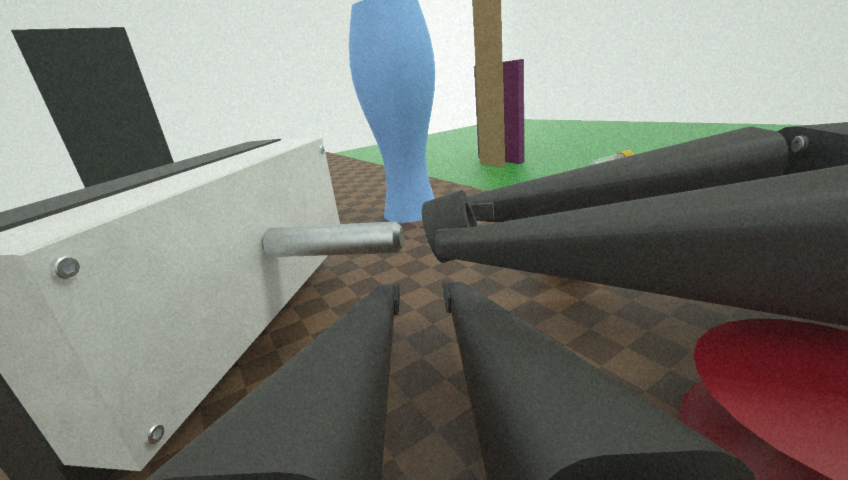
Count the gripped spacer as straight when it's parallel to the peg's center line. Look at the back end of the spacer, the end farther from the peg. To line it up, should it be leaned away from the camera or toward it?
Away
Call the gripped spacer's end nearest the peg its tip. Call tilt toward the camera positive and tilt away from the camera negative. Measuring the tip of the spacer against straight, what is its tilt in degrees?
-6°
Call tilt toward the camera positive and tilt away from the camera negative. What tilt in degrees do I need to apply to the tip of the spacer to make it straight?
+6°
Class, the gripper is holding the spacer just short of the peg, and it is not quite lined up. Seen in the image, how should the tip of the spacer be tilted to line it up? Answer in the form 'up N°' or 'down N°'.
up 14°
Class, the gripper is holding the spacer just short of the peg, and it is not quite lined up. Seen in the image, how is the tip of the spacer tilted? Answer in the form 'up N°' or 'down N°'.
down 14°
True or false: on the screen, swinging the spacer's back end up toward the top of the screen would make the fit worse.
True
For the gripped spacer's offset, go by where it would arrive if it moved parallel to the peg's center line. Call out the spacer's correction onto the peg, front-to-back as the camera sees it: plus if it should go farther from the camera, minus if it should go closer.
+2 mm
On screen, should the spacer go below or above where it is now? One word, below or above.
below
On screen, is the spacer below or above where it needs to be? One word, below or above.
above
